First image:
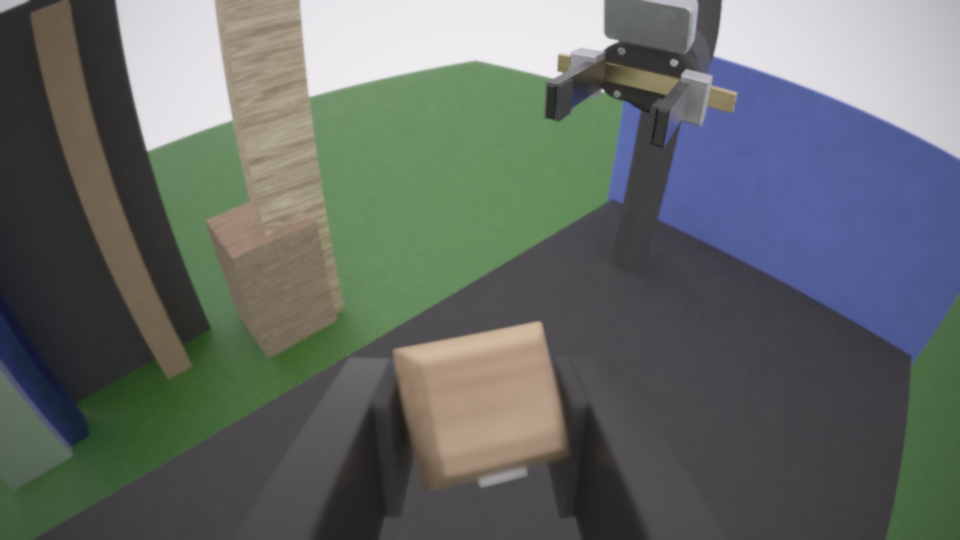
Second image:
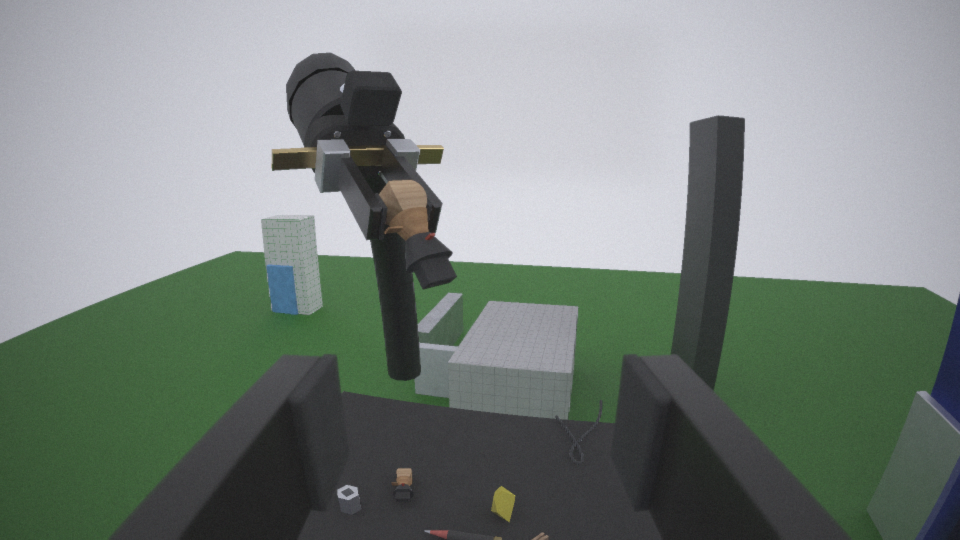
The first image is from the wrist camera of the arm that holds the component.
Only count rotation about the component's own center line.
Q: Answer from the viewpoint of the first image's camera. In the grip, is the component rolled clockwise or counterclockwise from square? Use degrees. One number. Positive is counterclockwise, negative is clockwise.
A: +12
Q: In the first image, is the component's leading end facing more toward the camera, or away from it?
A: Away
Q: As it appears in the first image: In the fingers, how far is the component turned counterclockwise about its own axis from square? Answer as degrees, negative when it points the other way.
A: +12
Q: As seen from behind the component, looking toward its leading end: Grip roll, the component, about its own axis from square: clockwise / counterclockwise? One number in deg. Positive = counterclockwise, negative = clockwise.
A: +12
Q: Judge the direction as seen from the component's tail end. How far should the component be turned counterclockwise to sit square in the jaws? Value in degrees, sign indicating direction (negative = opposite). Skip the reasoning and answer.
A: -12
